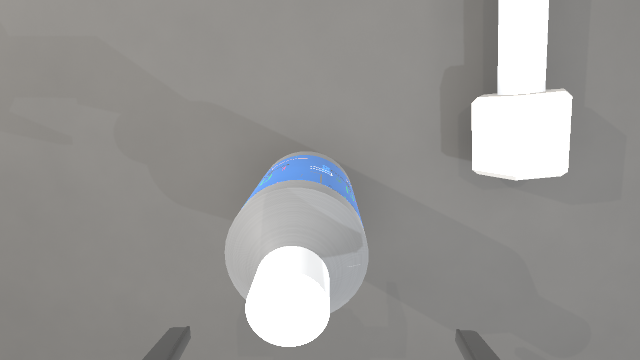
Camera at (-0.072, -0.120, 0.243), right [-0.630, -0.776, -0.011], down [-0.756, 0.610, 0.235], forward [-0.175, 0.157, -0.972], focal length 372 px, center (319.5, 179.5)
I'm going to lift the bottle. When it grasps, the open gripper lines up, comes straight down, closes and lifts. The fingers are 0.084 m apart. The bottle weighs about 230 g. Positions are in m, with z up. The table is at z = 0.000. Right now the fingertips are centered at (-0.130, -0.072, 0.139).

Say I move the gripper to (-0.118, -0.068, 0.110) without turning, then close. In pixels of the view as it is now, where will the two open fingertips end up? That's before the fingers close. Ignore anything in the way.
(188, 268) and (402, 270)

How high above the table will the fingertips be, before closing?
0.110 m

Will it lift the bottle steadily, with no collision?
Yes.

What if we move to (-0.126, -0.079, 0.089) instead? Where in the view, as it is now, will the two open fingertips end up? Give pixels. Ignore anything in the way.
(234, 245) and (423, 247)

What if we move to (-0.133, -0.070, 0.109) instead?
(218, 290) and (428, 293)
